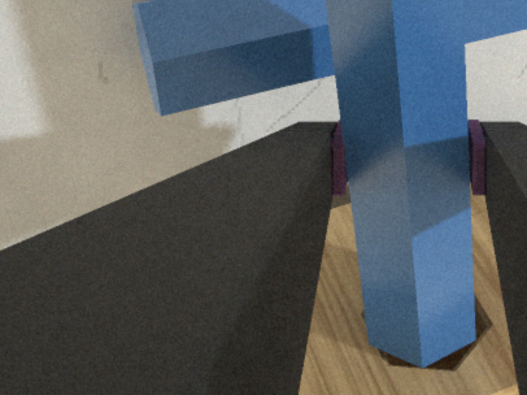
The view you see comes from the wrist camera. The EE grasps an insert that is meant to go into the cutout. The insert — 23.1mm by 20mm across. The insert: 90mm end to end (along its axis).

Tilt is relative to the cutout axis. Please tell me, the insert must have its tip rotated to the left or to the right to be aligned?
To the left.
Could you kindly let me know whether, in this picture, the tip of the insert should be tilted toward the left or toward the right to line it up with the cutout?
The tip should be tilted toward the left.
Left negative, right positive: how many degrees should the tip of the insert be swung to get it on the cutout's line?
-2°
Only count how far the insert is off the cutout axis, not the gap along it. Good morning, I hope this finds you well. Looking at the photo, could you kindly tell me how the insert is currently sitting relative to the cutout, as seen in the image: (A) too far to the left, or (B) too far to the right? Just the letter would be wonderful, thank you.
A
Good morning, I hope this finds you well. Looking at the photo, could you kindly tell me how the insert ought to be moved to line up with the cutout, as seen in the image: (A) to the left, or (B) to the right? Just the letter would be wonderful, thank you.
B
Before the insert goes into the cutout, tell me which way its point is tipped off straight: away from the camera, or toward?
Toward
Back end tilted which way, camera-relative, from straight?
Away from the camera.
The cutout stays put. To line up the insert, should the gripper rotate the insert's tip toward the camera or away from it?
Rotate the tip 2° away from the camera.
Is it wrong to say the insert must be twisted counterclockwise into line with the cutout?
No
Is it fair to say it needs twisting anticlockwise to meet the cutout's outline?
Yes
